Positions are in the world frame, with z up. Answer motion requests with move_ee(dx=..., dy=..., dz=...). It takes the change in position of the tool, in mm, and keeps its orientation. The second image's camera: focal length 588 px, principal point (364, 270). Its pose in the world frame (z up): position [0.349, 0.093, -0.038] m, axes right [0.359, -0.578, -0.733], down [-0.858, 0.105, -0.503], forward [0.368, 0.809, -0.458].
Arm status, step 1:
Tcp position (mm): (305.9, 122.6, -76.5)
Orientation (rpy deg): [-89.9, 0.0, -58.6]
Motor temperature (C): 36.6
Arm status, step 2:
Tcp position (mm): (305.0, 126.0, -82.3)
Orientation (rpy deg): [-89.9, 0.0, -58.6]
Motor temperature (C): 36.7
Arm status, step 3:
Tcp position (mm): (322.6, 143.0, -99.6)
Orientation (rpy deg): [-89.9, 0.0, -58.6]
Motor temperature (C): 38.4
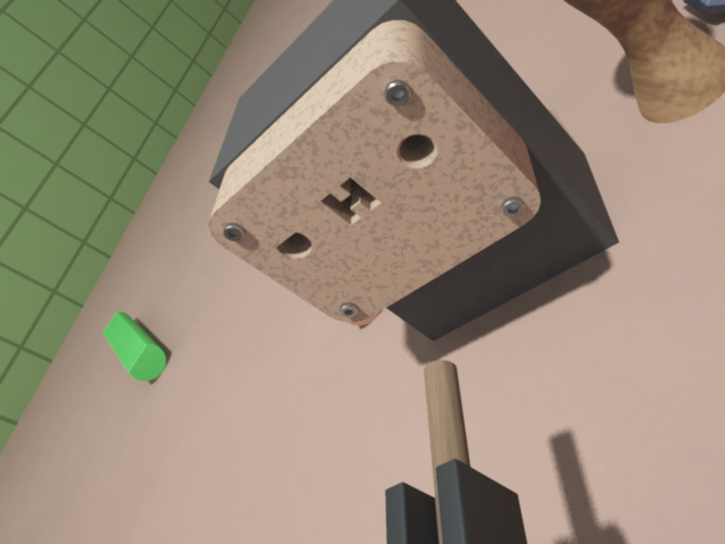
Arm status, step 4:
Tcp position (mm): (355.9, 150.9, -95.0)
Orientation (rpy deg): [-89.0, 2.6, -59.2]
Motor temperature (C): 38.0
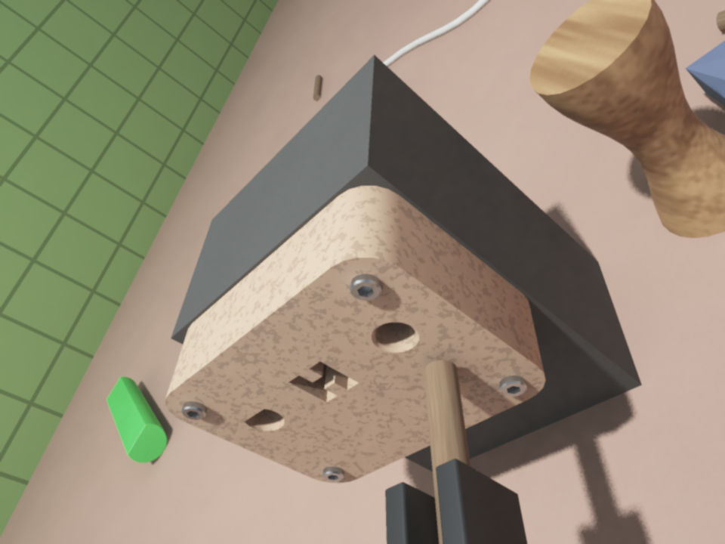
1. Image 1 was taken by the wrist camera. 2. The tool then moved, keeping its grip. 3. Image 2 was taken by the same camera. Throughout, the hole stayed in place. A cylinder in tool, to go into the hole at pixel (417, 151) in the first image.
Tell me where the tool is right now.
(355.9, 150.9, -95.0)
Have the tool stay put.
move_ee(dx=0.0, dy=0.0, dz=0.0)
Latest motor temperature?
38.0 C
